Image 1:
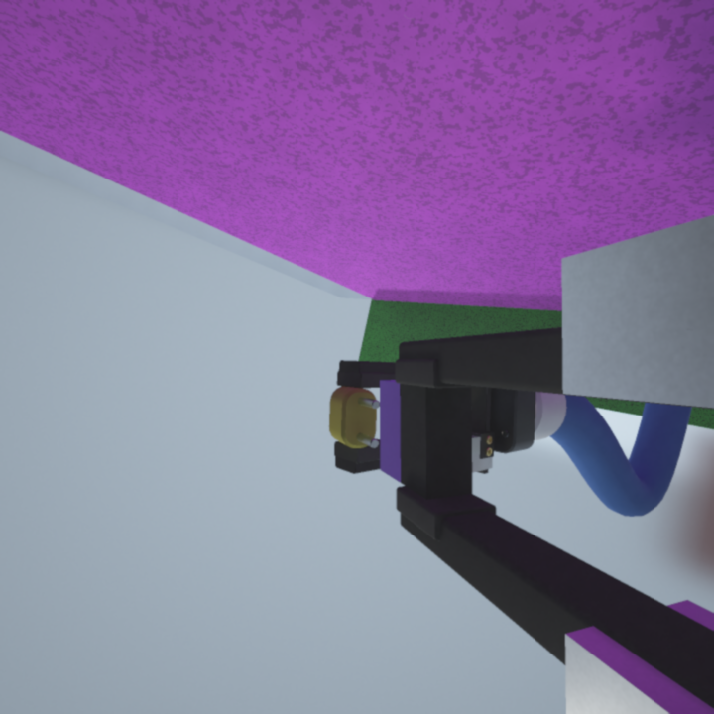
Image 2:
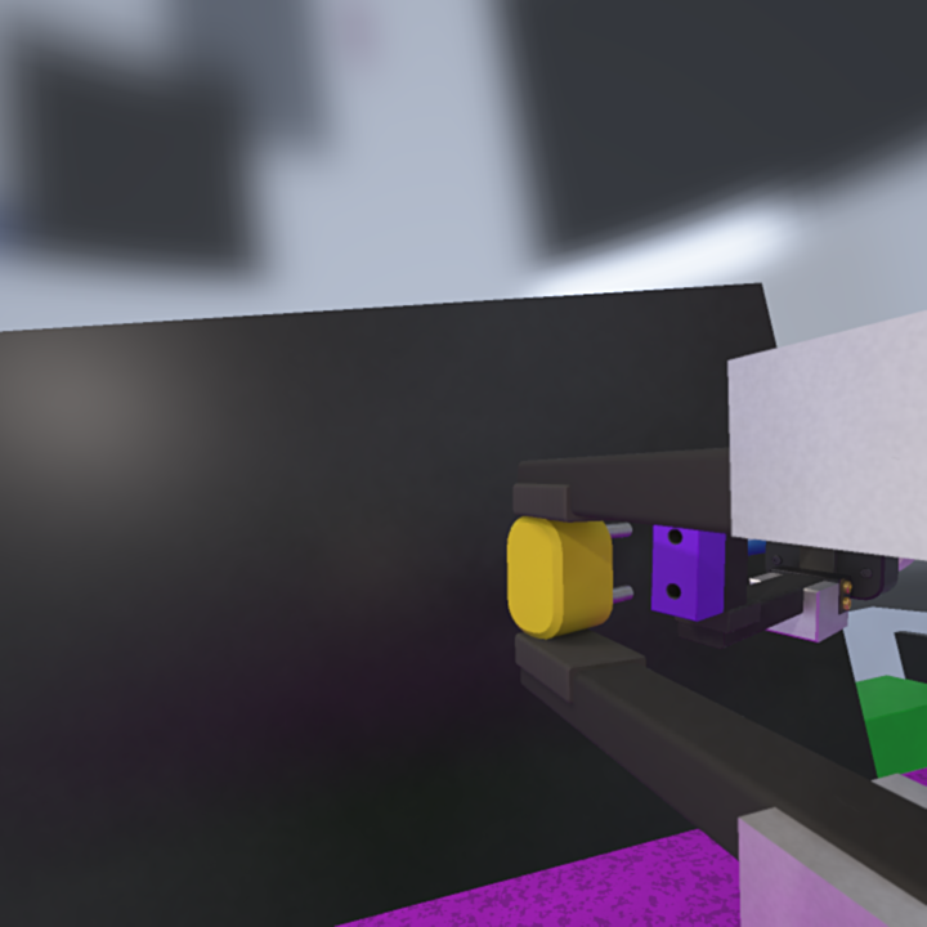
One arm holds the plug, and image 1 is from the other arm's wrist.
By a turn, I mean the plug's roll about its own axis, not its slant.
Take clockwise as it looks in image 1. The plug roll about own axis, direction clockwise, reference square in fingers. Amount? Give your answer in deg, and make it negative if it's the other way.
0.0

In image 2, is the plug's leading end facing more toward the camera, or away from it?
Away
